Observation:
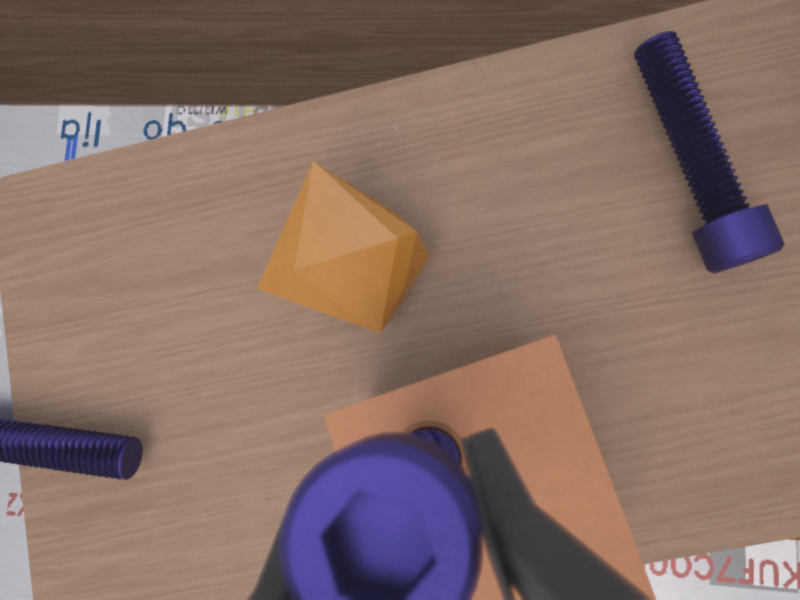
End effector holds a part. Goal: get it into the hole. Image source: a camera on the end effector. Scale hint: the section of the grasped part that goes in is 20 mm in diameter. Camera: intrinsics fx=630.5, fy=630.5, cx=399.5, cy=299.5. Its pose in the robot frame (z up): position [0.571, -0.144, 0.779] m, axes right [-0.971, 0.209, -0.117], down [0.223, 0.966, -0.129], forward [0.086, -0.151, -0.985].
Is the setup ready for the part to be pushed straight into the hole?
Yes. It's lined up and straight, so push it straight in.

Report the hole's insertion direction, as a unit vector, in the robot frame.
[0.00, 0.00, -1.00]

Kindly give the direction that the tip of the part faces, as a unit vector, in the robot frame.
[0.00, 0.00, -1.00]
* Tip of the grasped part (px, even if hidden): [428, 461]
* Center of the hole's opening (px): [428, 460]
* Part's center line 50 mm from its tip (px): [413, 487]
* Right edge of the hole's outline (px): [462, 460]
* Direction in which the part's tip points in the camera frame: [0.12, 0.13, 0.98]
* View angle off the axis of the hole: 7.9 degrees

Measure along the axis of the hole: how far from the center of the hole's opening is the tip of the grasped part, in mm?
Can't tell exactly from nearly end-on: roughly 0 to 12 mm. A side view would settle it.
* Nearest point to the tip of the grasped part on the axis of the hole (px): [428, 461]
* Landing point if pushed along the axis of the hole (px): [429, 460]
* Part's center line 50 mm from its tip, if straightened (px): [413, 487]
